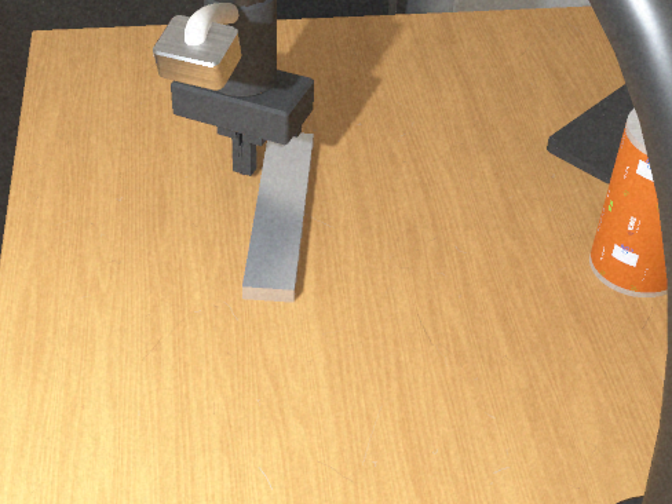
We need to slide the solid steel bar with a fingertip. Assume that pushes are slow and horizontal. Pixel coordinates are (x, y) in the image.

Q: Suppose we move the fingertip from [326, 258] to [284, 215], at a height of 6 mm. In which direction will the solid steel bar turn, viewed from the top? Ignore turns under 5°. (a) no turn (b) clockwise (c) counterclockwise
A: b
